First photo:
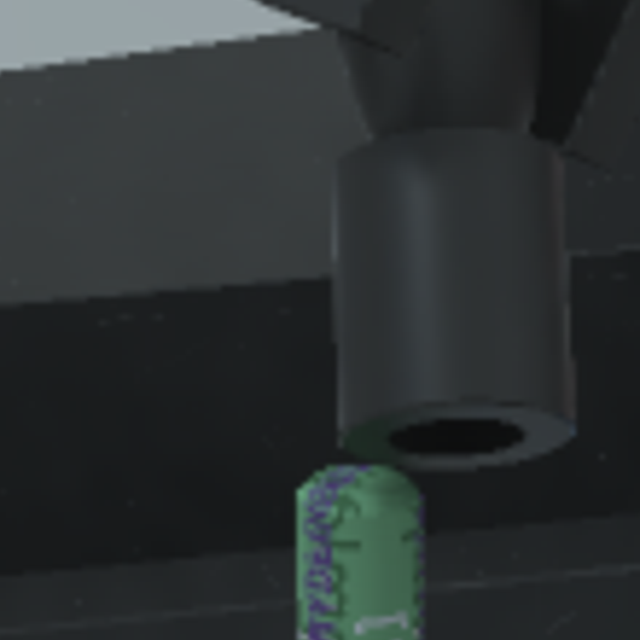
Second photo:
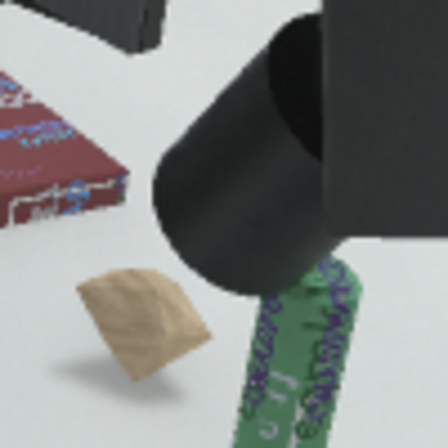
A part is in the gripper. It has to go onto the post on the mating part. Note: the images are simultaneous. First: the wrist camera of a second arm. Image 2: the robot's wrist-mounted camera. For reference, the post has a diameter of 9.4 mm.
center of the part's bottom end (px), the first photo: (456, 437)
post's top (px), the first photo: (357, 480)
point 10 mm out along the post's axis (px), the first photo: (355, 352)
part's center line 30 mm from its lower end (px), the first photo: (439, 58)
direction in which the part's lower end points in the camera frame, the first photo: [0.01, 0.96, -0.28]
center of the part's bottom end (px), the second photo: (233, 216)
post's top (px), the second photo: (316, 269)
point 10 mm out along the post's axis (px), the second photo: (335, 175)
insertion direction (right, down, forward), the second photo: [-0.18, 0.85, 0.50]
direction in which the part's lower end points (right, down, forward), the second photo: [-0.52, 0.44, 0.73]
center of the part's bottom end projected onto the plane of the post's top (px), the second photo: (225, 260)
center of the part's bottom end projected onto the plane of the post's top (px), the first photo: (457, 498)
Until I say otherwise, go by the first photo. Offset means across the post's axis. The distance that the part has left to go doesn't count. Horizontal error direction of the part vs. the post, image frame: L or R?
R
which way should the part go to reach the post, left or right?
left
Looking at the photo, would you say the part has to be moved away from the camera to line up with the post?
Yes
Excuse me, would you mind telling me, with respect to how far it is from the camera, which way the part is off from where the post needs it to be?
Too near the camera
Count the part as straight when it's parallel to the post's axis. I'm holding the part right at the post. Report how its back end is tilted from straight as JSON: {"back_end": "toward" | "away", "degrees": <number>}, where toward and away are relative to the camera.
{"back_end": "away", "degrees": 34}
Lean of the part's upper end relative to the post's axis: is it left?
yes
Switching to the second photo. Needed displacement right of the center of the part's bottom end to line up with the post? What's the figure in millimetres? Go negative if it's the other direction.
9
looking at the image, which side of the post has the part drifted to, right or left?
left
